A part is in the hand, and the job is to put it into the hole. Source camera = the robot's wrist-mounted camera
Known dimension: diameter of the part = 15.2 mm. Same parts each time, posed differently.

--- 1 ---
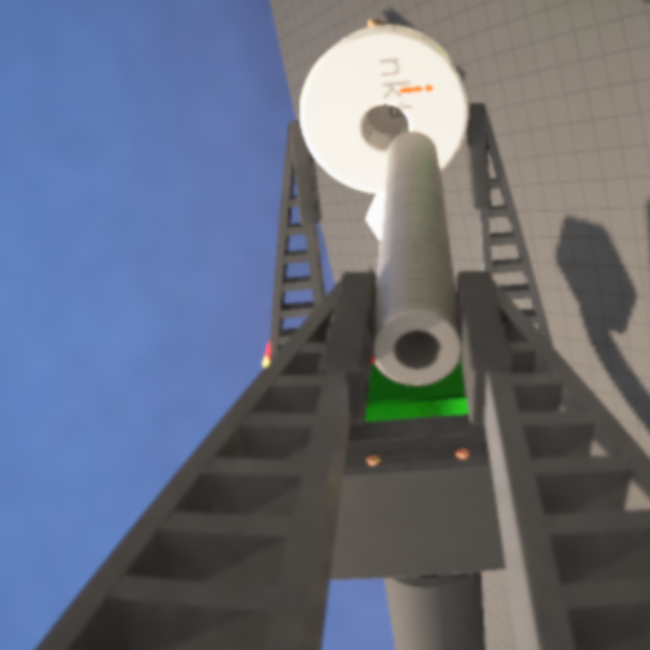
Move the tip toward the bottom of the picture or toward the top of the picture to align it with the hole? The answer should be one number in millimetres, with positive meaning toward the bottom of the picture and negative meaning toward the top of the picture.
-4
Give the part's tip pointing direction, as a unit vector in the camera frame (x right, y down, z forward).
[-0.02, -0.51, 0.86]
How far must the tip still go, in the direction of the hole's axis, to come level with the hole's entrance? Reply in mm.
Unclear when looking along the axis: about 9 to 33 mm. A side view would settle it.

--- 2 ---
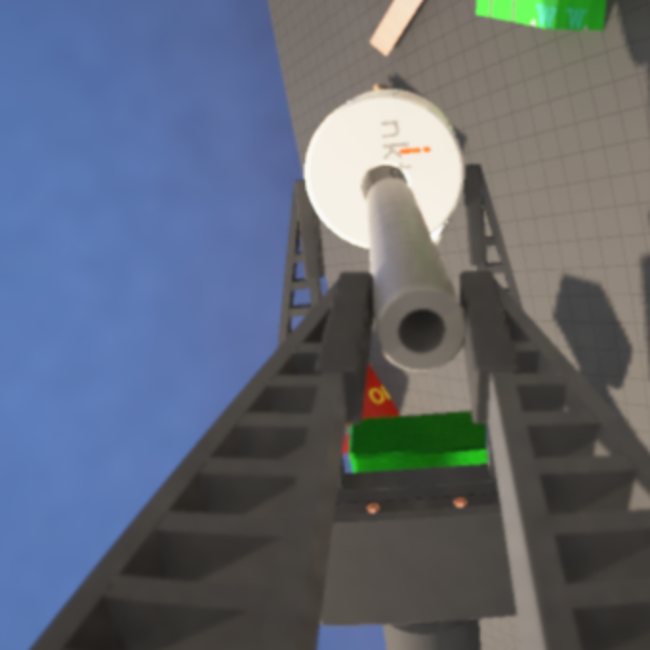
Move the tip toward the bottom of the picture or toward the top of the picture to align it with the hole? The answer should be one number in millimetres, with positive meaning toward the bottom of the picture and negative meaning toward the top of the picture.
1
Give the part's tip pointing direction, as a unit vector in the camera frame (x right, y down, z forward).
[-0.10, -0.35, 0.93]
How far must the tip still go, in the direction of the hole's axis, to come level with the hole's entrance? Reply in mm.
Unclear when looking along the axis: about 15 to 40 mm. A side view would settle it.

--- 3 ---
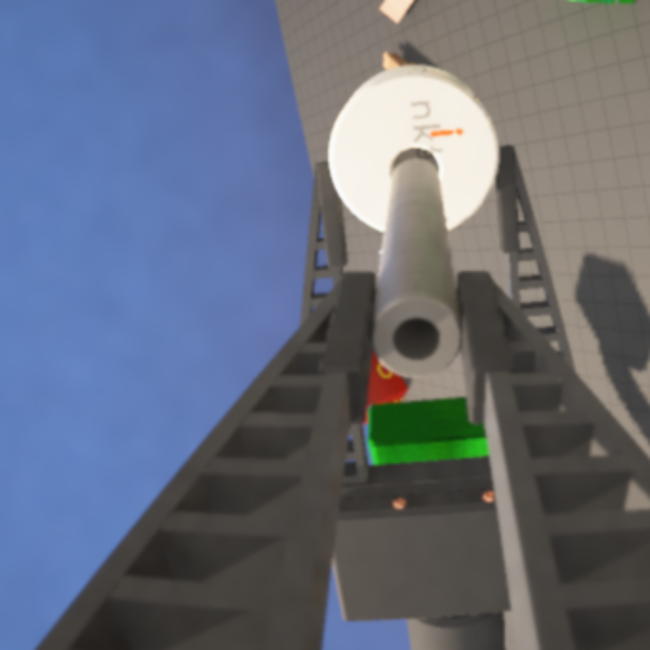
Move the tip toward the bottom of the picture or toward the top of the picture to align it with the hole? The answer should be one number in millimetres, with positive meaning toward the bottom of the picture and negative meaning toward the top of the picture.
0
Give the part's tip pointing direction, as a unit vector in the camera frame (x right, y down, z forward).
[-0.02, -0.42, 0.91]
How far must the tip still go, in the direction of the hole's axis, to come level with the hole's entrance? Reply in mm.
Unclear when looking along the axis: about 3 to 26 mm. A side view would settle it.

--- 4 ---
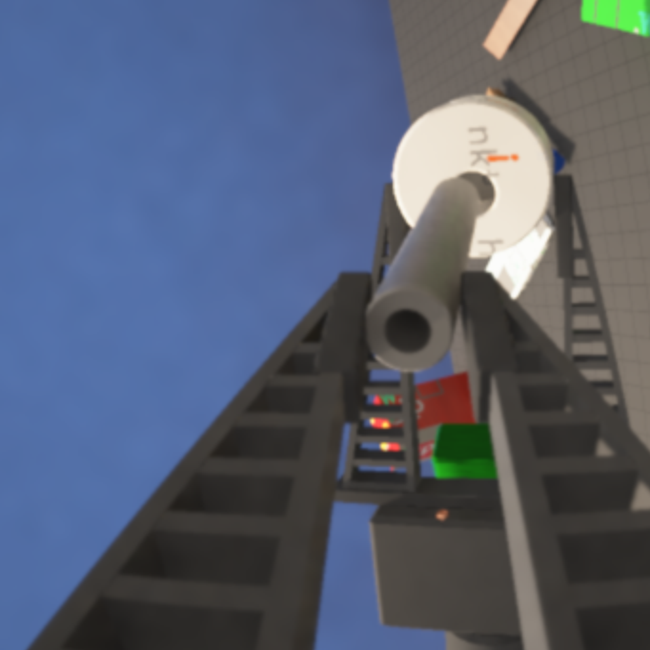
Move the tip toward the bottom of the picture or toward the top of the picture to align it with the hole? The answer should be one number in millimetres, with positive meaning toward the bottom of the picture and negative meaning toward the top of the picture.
3
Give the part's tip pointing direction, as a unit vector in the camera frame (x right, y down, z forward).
[0.11, -0.35, 0.93]
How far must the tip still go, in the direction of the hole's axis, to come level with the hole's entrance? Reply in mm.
Unclear when looking along the axis: about 13 to 38 mm. A side view would settle it.

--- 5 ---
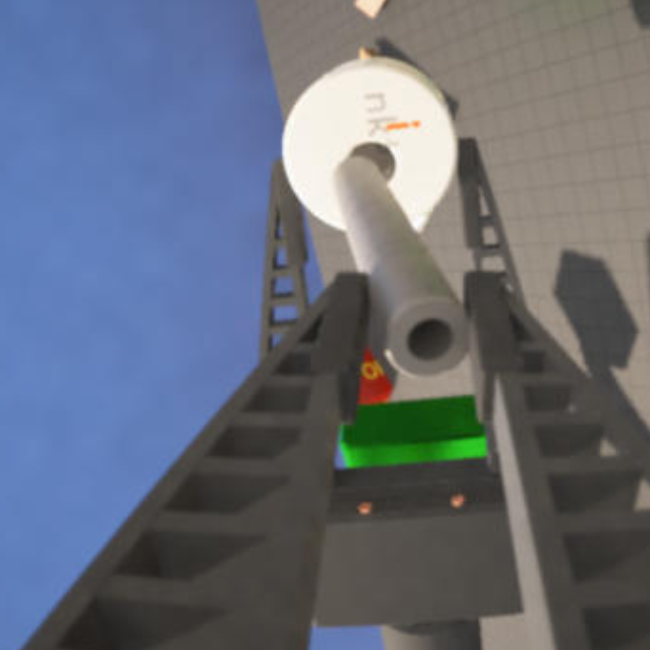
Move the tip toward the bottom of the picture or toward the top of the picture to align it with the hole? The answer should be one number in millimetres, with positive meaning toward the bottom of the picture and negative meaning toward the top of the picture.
-2
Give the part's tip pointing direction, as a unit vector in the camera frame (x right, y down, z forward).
[-0.21, -0.42, 0.88]
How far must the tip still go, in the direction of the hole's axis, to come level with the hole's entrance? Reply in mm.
Unclear when looking along the axis: about 0 to 21 mm. A side view would settle it.
